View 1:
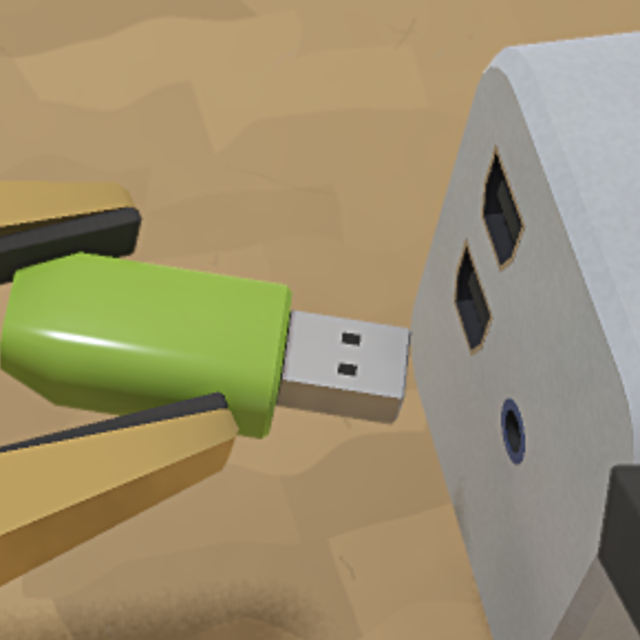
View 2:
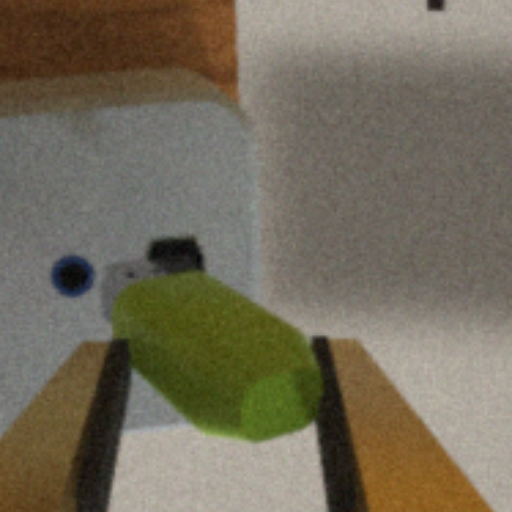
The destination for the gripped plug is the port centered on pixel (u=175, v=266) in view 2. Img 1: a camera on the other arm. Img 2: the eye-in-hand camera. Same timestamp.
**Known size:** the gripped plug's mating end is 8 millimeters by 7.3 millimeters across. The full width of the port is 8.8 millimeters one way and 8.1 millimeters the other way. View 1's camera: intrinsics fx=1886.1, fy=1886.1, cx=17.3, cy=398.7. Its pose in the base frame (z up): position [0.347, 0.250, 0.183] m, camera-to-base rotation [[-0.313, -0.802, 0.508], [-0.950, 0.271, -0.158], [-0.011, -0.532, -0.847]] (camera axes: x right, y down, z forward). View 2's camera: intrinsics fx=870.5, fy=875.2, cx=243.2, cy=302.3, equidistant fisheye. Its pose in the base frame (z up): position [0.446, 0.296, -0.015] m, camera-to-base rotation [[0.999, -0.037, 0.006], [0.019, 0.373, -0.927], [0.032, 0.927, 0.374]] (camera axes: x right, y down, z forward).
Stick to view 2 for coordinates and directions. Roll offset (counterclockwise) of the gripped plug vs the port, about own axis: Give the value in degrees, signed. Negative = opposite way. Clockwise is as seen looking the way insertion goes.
-2
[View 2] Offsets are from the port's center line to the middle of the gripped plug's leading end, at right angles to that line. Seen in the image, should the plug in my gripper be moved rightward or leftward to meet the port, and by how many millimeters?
Rightward, 7.3 mm
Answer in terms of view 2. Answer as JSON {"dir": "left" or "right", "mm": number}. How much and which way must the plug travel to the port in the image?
{"dir": "right", "mm": 7.3}
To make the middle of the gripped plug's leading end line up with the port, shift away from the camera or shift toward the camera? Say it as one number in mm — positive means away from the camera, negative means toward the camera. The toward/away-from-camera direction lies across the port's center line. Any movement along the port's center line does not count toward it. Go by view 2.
2.4
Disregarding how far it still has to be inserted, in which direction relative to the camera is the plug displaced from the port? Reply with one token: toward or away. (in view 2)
toward
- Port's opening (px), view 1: (471, 303)
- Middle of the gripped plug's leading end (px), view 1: (401, 382)
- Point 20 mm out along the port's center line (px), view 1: (275, 327)
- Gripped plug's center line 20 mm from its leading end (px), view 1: (200, 350)
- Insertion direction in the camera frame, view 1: [0.99, -0.12, 0.07]
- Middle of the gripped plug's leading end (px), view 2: (127, 286)
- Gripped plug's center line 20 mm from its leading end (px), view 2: (194, 337)
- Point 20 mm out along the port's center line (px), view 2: (194, 317)
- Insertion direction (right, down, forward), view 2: [-0.20, -0.36, 0.91]
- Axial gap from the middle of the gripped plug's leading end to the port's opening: 8.9 mm
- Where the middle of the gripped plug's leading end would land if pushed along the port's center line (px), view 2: (123, 265)
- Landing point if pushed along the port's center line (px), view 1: (489, 371)
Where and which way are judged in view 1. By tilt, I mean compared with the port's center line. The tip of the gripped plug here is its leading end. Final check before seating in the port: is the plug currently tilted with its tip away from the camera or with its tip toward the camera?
It is tilted with its tip 10° toward the camera.
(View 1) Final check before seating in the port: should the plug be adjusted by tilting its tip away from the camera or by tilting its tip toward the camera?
It should be adjusted by tilting its tip 10° away from the camera.
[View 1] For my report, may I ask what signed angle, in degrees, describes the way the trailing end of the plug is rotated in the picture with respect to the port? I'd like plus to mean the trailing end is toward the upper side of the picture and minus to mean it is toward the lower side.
+16°
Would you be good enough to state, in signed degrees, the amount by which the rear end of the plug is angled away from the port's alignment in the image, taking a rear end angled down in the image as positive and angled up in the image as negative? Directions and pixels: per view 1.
-16°
